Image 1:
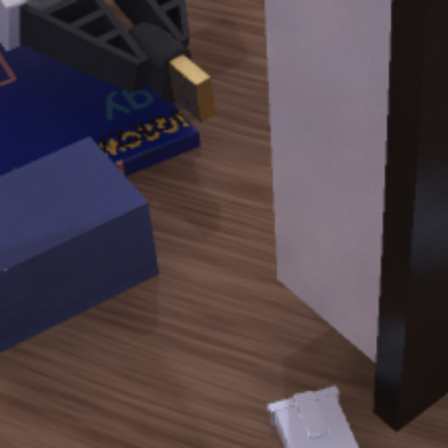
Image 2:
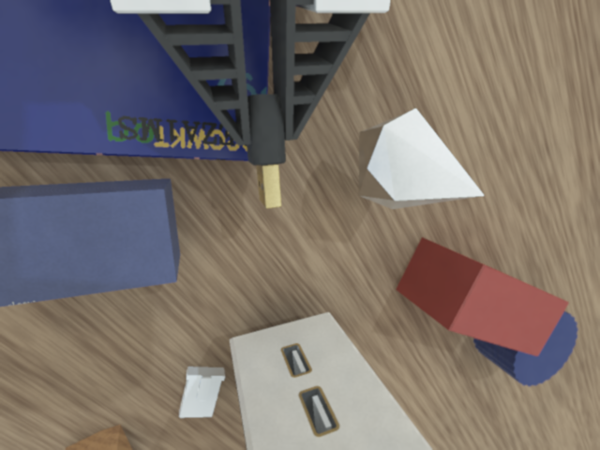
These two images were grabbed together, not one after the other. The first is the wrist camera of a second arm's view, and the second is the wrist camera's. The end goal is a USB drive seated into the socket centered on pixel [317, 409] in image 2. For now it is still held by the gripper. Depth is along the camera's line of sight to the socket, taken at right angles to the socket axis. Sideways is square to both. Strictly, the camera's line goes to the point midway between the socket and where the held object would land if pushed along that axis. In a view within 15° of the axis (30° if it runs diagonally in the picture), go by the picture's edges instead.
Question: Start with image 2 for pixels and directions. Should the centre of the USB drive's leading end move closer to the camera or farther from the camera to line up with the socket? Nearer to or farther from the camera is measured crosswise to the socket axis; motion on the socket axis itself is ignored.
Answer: Closer
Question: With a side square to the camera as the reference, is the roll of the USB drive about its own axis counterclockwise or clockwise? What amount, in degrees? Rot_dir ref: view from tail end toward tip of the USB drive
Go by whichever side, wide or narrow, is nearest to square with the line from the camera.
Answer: 10° counterclockwise
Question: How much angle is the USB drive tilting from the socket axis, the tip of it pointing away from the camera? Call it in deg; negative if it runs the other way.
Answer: -1
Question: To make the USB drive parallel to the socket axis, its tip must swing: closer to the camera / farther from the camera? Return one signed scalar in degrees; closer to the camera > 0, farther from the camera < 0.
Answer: -1
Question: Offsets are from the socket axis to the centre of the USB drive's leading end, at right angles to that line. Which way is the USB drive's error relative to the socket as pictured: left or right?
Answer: Left
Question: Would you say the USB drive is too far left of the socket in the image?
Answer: Yes
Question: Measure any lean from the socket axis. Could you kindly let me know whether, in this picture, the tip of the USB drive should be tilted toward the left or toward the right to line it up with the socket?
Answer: The tip should be tilted toward the right.
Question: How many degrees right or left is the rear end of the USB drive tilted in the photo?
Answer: 2° right.
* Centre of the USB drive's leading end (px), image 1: (206, 100)
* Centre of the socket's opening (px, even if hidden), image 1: (339, 90)
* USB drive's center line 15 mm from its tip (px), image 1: (171, 71)
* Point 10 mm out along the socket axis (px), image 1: (306, 68)
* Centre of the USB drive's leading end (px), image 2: (269, 203)
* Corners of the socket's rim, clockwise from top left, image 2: (300, 393), (318, 387), (337, 427), (317, 434)
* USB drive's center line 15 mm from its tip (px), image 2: (265, 152)
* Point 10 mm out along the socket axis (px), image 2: (314, 377)
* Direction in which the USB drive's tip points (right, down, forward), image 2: [0.05, 0.96, 0.29]
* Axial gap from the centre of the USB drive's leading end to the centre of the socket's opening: 47 mm
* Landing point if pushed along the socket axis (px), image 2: (286, 337)
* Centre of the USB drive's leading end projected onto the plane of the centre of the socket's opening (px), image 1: (339, 203)
